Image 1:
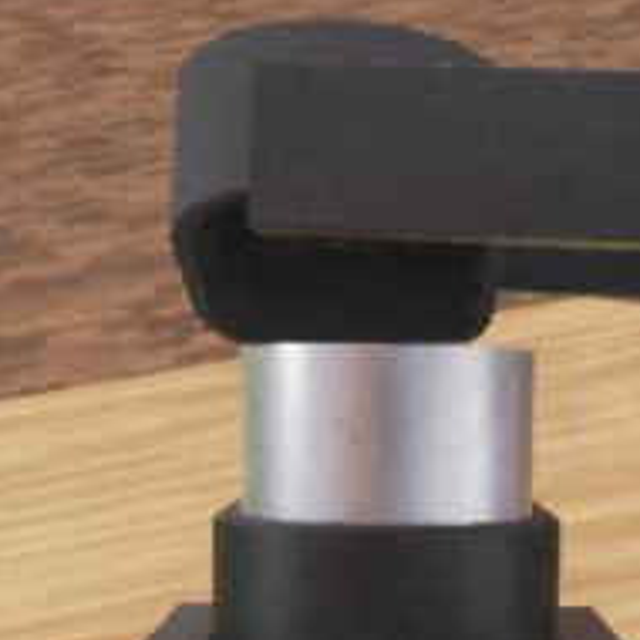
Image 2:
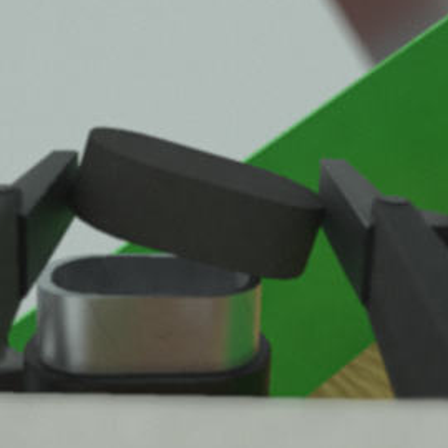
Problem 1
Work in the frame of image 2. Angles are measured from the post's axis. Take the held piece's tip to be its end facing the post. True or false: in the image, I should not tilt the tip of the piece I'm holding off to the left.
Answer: True

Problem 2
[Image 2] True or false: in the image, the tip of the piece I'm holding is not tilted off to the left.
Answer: False

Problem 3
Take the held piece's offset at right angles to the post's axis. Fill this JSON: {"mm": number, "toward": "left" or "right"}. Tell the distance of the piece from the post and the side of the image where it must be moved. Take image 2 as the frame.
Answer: {"mm": 8.1, "toward": "left"}

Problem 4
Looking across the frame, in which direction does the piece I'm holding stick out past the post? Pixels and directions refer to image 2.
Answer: To the right.

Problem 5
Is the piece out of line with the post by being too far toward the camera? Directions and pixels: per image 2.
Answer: No

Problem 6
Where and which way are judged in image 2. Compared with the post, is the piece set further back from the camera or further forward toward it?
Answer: Further back

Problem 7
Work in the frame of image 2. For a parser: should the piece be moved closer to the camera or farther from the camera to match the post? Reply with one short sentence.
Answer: It should be moved closer to the camera.
